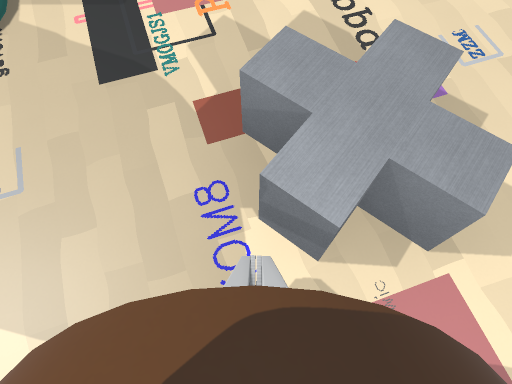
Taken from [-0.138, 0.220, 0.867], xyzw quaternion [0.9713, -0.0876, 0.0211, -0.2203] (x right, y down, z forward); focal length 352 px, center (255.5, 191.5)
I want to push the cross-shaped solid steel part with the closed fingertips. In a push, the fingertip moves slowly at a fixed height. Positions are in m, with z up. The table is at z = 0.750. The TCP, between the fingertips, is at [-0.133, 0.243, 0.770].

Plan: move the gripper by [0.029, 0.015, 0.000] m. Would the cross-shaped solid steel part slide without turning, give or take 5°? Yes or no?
No
